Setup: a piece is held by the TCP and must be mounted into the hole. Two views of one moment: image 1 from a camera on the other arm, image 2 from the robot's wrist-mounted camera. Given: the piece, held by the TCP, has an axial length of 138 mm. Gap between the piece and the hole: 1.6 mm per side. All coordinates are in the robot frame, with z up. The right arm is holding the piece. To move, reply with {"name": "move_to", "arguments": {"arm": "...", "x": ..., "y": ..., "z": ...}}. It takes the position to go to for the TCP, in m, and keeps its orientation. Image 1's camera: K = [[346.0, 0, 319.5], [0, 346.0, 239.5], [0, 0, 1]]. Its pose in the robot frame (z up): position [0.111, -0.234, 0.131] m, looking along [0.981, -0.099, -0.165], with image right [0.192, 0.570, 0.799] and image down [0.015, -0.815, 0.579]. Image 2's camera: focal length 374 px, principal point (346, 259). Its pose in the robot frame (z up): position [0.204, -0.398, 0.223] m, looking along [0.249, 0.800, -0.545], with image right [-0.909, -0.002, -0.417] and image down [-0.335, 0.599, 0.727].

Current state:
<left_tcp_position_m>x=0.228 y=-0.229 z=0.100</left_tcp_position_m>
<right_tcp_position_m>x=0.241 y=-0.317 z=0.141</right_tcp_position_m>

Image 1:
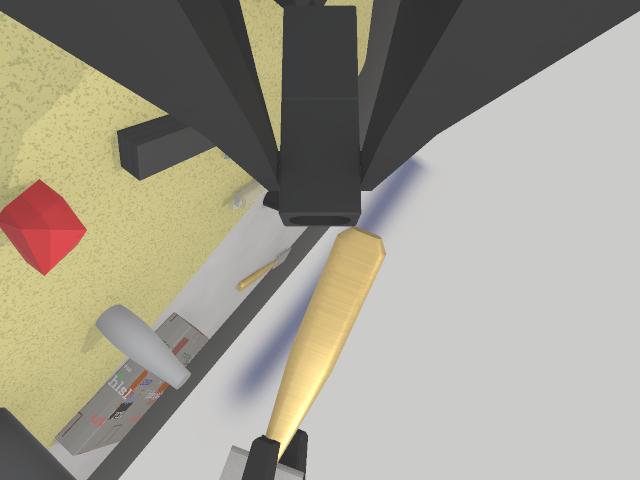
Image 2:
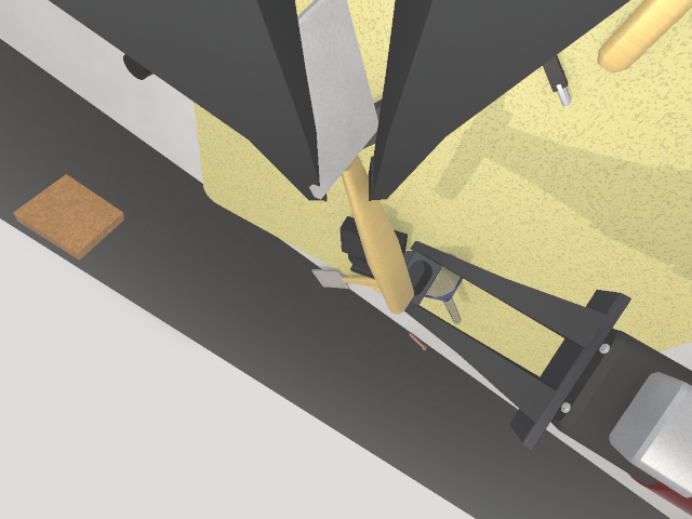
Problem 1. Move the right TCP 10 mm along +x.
{"name": "move_to", "arguments": {"arm": "right", "x": 0.251, "y": -0.317, "z": 0.141}}

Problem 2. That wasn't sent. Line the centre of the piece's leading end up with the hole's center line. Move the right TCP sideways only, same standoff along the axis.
{"name": "move_to", "arguments": {"arm": "right", "x": 0.238, "y": -0.325, "z": 0.130}}
